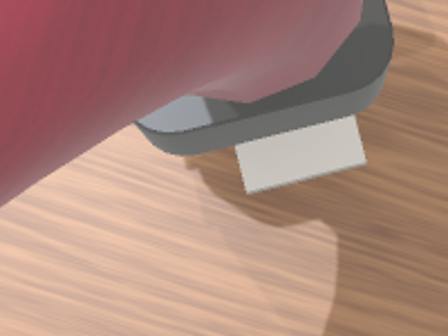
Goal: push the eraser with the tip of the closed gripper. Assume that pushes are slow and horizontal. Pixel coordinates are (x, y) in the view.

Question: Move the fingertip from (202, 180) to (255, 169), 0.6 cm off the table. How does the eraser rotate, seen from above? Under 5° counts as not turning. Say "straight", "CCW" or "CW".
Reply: straight
